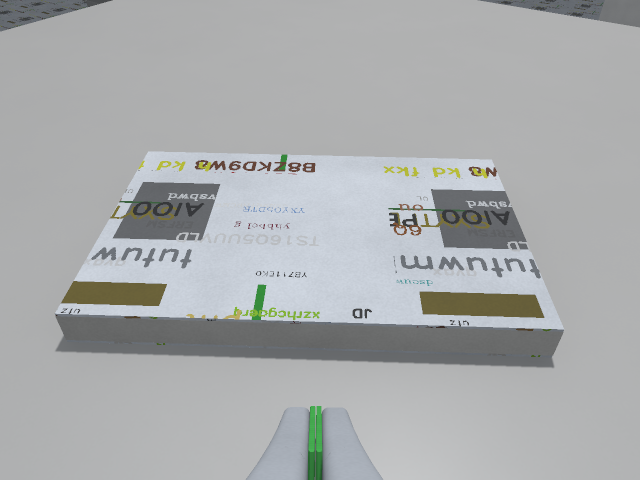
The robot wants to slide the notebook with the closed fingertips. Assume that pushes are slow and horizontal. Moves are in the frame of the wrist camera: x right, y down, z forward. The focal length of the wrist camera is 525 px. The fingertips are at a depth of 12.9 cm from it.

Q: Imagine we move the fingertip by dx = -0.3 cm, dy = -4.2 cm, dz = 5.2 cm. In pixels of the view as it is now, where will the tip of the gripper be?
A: [309, 246]

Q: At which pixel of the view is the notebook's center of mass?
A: [313, 235]

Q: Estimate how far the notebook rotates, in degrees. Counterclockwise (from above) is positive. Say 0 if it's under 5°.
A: 0

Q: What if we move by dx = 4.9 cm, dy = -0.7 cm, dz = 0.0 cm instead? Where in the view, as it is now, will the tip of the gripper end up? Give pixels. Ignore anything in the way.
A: [516, 394]

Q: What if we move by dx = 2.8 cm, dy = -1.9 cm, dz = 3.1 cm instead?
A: [410, 324]

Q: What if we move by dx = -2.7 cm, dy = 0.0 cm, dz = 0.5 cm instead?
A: [209, 417]
